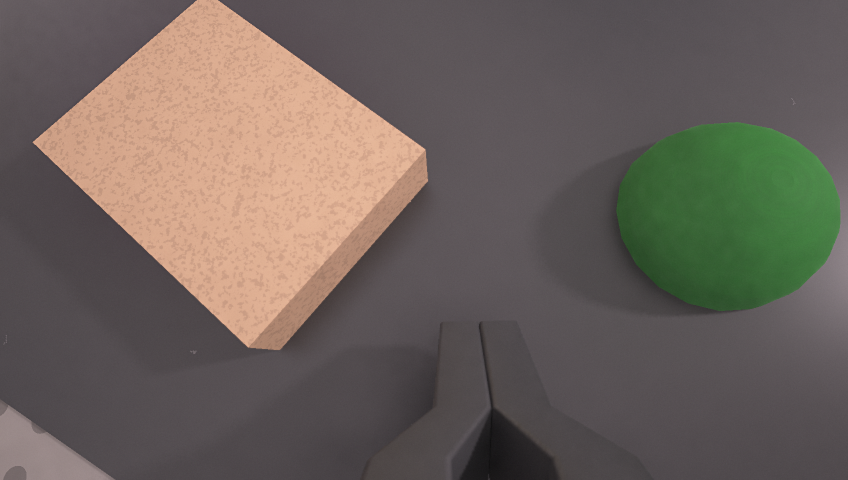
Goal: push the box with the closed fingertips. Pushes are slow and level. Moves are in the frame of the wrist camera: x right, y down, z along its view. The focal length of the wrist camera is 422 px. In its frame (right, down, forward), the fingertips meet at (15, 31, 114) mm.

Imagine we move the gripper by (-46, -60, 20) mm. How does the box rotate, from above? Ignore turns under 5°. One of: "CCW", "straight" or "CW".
CCW

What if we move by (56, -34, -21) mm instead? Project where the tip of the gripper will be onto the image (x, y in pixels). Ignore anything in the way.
(747, 229)

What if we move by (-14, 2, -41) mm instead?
(424, 433)

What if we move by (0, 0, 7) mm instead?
(474, 350)

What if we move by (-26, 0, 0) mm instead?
(380, 356)
